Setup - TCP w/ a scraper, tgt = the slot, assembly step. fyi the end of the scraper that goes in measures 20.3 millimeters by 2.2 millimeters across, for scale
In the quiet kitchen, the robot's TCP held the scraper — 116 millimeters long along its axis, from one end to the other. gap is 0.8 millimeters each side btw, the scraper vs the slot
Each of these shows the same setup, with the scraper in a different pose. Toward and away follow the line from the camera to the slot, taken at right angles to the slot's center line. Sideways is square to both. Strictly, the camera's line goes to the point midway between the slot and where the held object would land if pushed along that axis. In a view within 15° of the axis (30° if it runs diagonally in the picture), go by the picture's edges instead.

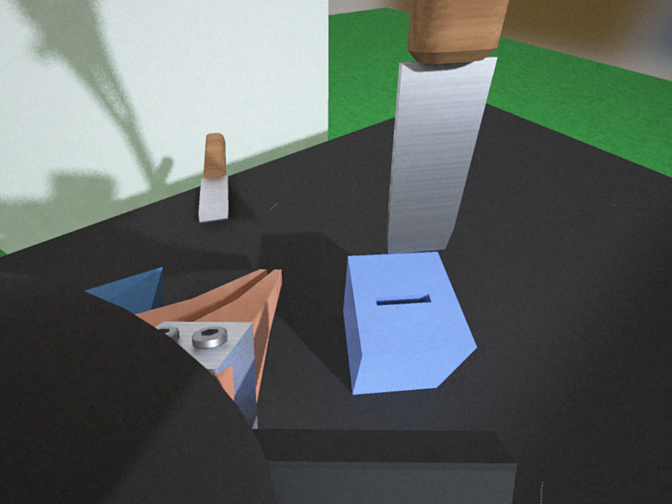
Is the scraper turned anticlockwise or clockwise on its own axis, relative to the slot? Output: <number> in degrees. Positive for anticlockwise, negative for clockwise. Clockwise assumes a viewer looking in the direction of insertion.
+1
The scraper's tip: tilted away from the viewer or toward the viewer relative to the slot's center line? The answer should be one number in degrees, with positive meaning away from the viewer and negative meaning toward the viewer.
-8
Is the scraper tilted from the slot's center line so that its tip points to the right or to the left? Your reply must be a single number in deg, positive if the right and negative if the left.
+8
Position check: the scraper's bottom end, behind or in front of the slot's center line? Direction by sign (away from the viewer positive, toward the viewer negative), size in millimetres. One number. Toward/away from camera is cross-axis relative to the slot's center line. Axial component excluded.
+1
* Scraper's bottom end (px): (416, 250)

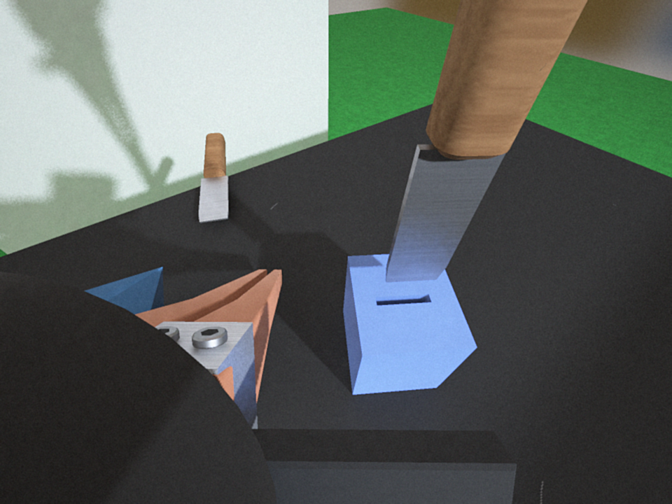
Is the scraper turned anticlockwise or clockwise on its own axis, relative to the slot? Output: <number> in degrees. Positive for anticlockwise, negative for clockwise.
0
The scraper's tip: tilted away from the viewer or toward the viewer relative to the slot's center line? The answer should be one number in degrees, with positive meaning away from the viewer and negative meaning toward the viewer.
0
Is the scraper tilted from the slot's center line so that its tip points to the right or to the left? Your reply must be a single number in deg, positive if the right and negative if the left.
0
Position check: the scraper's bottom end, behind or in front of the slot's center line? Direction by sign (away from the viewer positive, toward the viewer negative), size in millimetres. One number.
0
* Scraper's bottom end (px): (411, 279)

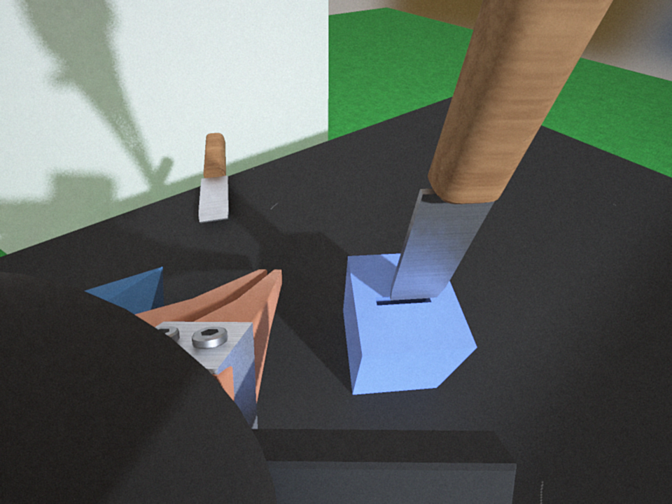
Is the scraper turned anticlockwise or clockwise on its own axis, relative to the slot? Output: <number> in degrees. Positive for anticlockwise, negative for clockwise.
0
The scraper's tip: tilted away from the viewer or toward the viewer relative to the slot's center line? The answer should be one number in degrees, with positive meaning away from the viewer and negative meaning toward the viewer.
0
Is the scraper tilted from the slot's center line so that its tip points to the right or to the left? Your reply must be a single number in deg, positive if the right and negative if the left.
0
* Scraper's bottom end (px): (413, 297)

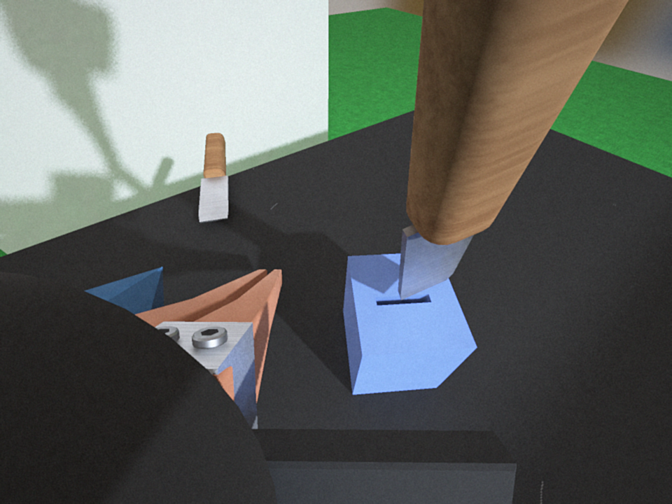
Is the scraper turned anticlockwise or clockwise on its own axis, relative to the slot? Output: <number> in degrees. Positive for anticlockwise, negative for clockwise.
+16
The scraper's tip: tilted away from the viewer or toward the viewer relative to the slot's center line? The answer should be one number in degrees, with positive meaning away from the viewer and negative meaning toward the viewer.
+18
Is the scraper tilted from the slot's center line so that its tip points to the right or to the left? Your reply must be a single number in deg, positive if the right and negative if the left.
+3
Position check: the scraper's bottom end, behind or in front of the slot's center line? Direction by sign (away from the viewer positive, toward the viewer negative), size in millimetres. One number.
+3
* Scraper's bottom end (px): (423, 289)

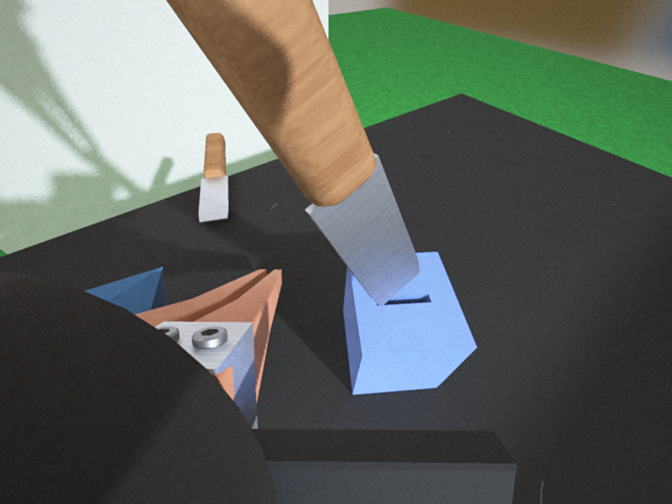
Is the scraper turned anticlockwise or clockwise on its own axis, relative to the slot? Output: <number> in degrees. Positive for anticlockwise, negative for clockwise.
+29
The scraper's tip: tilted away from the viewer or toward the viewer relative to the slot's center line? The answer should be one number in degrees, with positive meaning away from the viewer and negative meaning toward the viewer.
+14
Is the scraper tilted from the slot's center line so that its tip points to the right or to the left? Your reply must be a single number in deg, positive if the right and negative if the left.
+22
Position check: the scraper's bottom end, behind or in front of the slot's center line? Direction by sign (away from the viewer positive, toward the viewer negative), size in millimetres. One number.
-5
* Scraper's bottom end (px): (399, 288)

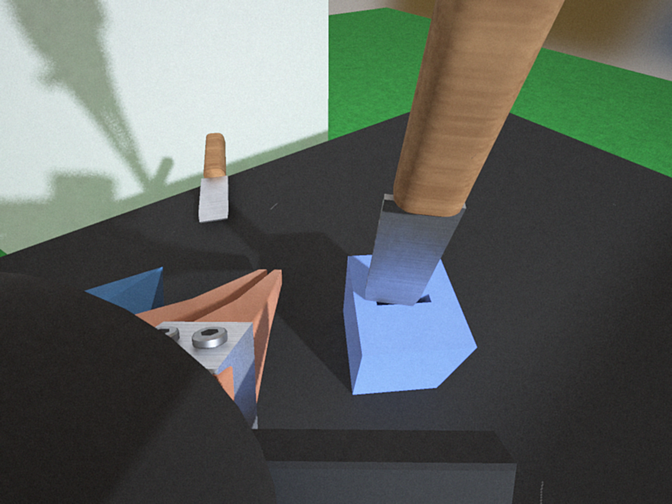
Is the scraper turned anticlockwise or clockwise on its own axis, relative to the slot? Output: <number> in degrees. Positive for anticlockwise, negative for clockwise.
-12
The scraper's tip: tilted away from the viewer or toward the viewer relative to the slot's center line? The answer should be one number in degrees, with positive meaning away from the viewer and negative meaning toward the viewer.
+1
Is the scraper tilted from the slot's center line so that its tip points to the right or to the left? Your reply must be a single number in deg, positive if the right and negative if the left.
-1
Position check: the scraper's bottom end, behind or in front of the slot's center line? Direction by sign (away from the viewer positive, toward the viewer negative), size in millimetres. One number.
-4
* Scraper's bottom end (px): (389, 302)

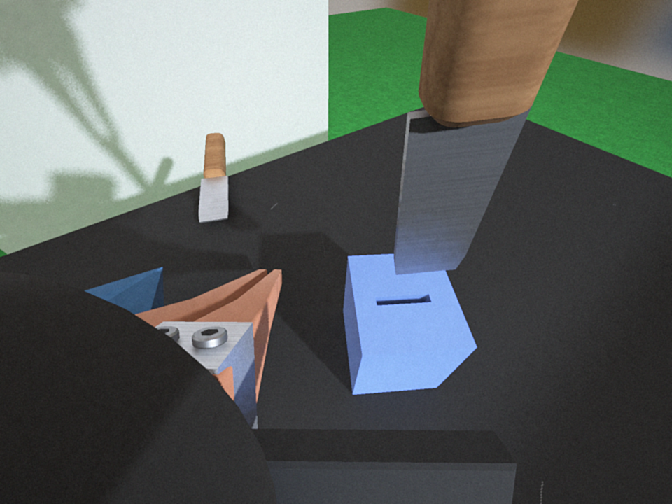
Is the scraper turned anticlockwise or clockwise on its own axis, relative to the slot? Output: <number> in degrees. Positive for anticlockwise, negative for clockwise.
-2
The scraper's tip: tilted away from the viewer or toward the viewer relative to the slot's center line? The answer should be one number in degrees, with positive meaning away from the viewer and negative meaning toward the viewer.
+7
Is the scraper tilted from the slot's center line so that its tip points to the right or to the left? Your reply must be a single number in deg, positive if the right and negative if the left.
+5
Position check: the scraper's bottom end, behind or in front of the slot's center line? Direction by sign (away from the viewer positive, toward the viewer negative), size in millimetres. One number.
-4
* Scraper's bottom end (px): (425, 270)

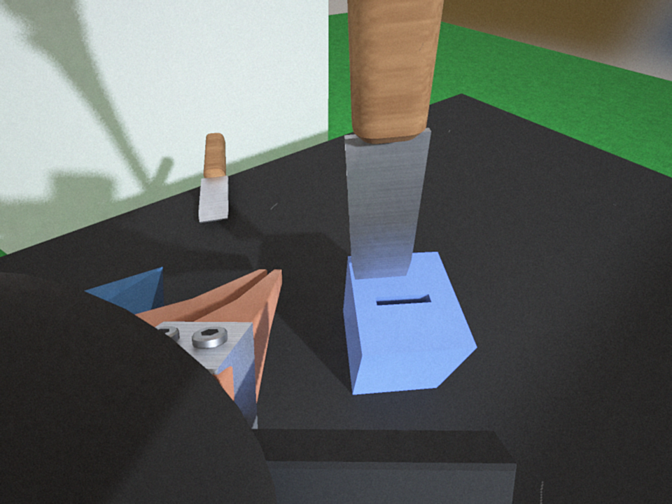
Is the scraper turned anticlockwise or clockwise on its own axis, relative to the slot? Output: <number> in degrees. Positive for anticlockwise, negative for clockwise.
-3
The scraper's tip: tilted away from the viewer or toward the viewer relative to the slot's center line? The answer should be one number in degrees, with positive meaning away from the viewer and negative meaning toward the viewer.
-3
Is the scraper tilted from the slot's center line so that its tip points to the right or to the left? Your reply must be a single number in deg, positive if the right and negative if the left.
+7
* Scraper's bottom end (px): (380, 276)
